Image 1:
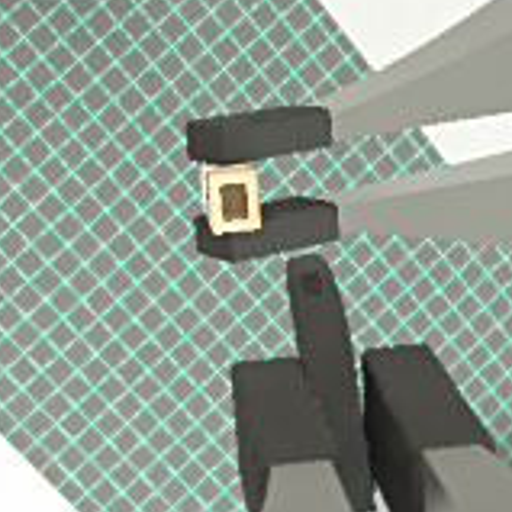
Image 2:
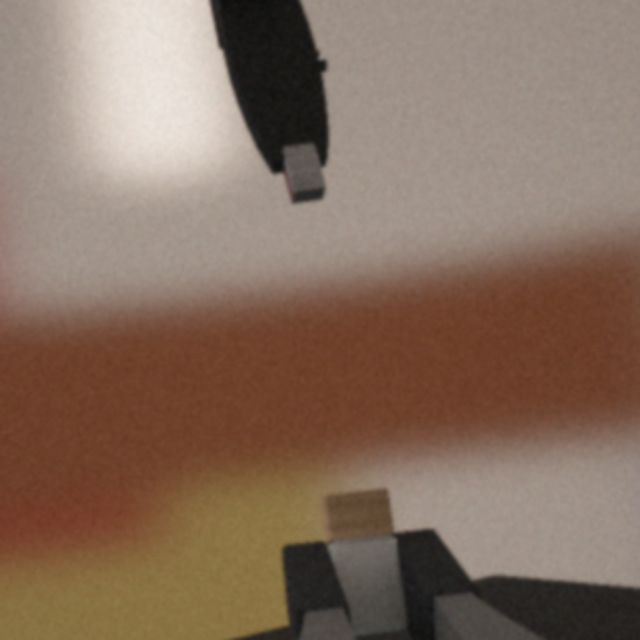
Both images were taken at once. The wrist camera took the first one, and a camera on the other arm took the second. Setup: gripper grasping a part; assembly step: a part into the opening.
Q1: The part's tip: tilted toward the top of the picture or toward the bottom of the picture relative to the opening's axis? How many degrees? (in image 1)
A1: Up, 6.5°
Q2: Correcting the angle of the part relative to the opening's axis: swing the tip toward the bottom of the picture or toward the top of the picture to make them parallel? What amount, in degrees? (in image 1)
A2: Down, 6.5°
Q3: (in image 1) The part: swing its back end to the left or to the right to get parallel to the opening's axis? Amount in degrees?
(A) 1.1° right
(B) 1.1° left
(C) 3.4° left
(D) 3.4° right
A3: D
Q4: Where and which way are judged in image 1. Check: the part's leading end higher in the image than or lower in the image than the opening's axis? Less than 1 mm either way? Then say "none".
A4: none
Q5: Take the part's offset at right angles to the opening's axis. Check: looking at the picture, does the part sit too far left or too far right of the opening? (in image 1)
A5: Too far right
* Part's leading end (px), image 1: x=304, y=272
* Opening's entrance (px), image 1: x=234, y=202
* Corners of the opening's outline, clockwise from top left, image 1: x=218, y=184, x=246, y=182, x=249, y=219, x=222, y=222
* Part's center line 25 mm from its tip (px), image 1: x=319, y=338
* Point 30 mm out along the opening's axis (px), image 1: x=250, y=233
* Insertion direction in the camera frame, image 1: [-0.03, -0.17, 0.98]
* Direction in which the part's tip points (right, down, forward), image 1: [0.03, -0.28, 0.96]
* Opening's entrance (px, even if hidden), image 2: x=353, y=494
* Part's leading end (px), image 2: x=309, y=195
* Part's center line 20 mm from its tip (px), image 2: x=284, y=108
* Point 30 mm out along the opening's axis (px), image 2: x=330, y=335
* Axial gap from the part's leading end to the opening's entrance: 0.056 m
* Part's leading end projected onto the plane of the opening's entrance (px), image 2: x=350, y=490
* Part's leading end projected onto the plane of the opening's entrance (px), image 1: x=262, y=205
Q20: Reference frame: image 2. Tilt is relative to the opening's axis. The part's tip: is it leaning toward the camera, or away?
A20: toward
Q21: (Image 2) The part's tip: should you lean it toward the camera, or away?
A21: away
